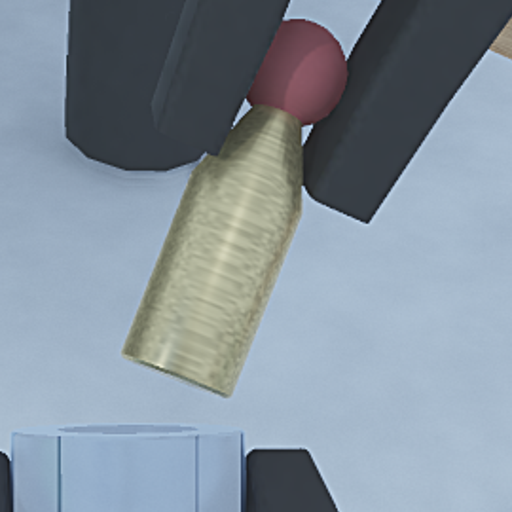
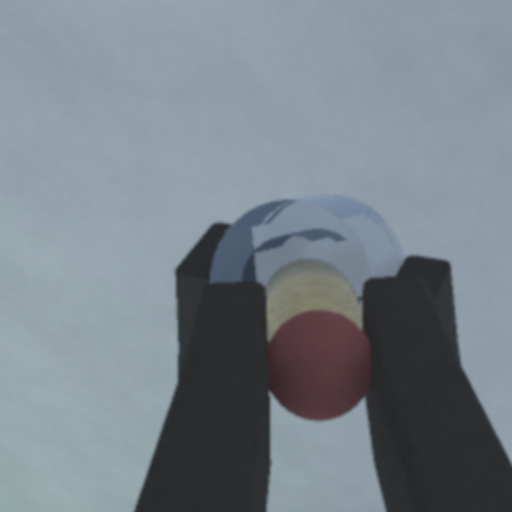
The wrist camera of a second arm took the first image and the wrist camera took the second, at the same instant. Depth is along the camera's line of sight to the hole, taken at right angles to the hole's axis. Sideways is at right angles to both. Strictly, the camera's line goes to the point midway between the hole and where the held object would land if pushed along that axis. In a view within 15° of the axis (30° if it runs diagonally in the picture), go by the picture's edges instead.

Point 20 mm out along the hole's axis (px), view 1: (127, 286)
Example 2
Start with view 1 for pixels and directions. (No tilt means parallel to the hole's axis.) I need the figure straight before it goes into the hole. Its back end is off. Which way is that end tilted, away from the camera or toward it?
Away from the camera.
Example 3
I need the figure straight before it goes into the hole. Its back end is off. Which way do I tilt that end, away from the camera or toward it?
Toward the camera.
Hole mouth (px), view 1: (127, 429)
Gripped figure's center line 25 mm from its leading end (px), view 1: (239, 212)
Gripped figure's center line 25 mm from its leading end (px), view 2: (313, 333)
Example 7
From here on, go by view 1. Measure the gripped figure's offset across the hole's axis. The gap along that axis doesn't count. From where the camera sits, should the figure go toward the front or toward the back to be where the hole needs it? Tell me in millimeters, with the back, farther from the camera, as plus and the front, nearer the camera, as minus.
+0.6 mm
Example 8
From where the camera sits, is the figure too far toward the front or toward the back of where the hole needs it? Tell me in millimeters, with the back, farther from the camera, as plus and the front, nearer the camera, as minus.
-0.6 mm
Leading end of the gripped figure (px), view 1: (174, 378)
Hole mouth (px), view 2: (289, 287)
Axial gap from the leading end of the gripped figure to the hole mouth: 7.1 mm
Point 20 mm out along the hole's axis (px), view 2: (247, 303)
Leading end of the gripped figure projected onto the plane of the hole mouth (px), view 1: (174, 429)
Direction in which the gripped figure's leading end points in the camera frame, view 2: [-0.06, -0.10, 0.99]
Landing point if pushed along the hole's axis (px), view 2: (322, 299)
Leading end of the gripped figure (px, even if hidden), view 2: (308, 304)
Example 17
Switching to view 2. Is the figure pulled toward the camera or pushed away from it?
pulled
